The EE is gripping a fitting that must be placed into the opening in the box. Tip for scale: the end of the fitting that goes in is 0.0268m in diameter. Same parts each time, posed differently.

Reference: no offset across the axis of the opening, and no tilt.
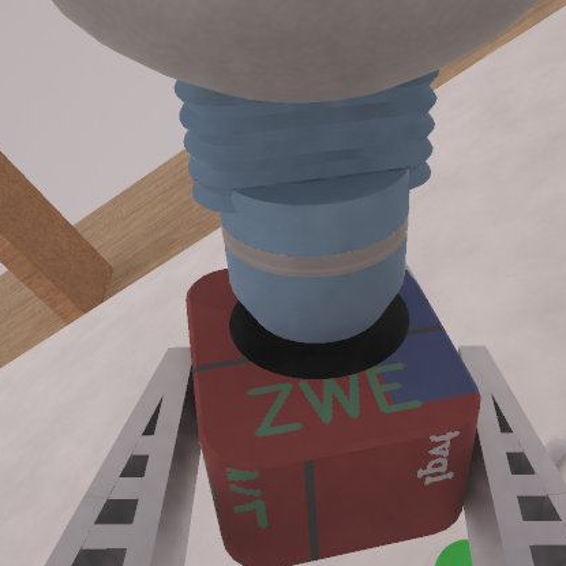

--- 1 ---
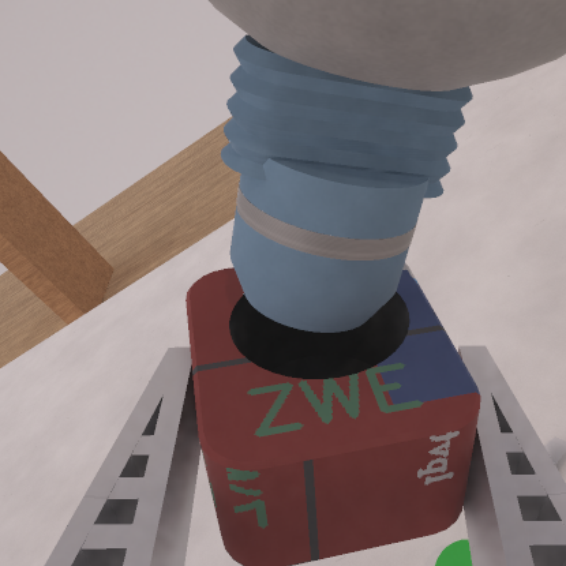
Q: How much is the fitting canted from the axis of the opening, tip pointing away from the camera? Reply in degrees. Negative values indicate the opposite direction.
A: -6

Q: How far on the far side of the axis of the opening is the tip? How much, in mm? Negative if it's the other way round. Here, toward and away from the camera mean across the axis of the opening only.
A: 2.0
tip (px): (308, 295)
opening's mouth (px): (319, 317)

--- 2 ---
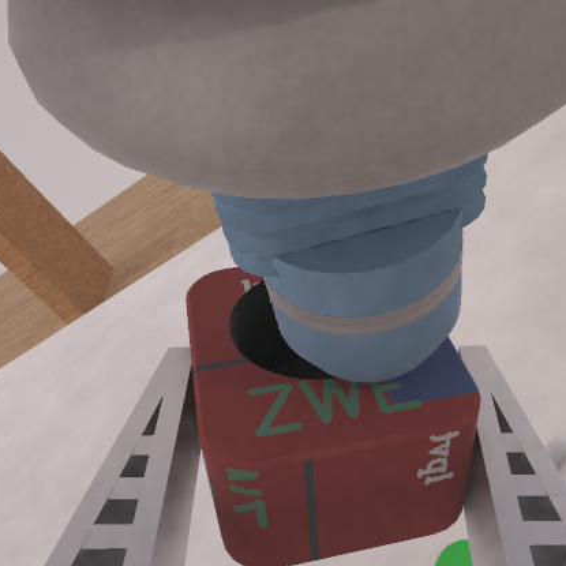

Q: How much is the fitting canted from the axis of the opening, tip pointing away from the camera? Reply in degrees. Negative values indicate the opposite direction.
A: 9

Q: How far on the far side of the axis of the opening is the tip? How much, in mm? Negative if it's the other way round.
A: -6.4
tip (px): (370, 326)
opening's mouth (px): (319, 317)
